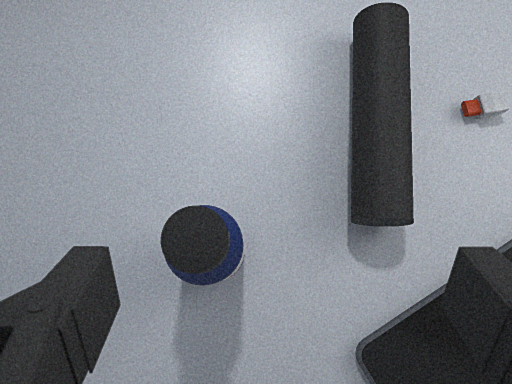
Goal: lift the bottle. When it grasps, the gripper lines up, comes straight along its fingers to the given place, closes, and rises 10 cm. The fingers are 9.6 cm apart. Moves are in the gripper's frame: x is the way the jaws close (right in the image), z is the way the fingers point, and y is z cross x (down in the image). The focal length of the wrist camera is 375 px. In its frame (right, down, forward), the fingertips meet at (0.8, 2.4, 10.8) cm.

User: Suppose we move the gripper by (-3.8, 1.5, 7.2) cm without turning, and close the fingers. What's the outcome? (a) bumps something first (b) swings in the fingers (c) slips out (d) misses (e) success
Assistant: e

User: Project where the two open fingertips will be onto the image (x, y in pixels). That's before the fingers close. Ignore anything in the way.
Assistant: (88, 199) and (291, 200)

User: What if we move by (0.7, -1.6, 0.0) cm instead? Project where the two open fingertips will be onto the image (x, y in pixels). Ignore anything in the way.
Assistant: (131, 230) and (488, 230)

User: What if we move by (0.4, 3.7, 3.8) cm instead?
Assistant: (167, 284) and (393, 284)

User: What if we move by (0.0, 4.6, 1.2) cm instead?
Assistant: (145, 351) and (403, 350)
